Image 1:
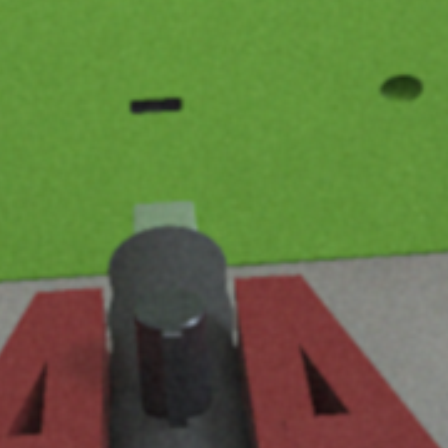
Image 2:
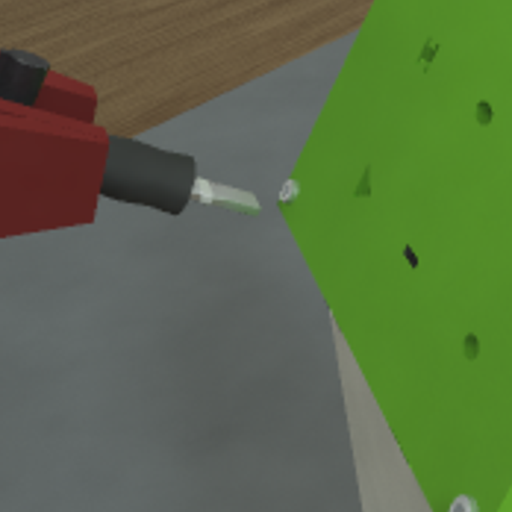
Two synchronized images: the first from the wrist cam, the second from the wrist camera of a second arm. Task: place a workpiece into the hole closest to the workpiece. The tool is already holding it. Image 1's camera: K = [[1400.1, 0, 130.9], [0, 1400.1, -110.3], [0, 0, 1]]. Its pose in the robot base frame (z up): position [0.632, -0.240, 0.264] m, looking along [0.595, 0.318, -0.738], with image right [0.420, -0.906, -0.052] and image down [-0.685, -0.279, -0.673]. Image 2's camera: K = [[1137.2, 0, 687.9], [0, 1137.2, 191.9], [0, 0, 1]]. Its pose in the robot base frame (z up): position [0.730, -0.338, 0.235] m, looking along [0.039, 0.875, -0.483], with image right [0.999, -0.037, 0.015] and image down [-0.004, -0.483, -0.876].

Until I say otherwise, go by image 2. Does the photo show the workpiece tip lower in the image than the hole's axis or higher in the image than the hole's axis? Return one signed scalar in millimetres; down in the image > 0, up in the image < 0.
-1.1
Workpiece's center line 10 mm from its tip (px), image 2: (173, 182)
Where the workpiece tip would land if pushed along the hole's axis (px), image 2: (414, 249)

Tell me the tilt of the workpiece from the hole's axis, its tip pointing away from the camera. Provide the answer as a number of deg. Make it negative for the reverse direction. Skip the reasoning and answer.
0
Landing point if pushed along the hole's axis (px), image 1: (155, 94)

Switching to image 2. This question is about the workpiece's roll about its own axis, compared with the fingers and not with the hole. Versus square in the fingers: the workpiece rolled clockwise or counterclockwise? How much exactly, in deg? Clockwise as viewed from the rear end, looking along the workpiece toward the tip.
0 degrees
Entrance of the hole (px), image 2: (411, 256)
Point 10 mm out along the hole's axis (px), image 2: (343, 238)
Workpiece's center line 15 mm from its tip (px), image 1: (170, 316)
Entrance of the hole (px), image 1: (155, 105)
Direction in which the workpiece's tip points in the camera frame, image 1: [-0.01, -0.27, 0.96]
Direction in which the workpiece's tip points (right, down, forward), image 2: [0.73, 0.27, 0.63]
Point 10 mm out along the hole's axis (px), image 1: (159, 152)

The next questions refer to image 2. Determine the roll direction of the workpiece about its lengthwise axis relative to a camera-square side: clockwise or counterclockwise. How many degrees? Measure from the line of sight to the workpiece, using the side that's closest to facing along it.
Can't tell exactly from this view: probably between 46 degrees clockwise and 10 degrees clockwise. A closer look or another angle would help.
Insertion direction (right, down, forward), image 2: [0.73, 0.27, 0.63]

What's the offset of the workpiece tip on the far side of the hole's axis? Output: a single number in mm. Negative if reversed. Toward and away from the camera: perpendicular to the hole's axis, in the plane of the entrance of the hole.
-0.4

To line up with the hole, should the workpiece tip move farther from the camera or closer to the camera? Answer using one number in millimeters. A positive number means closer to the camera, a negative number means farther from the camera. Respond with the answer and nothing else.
-0.4
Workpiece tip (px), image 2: (255, 205)
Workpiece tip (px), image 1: (163, 209)
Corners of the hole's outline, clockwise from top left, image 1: (128, 100), (182, 96), (183, 111), (129, 114)
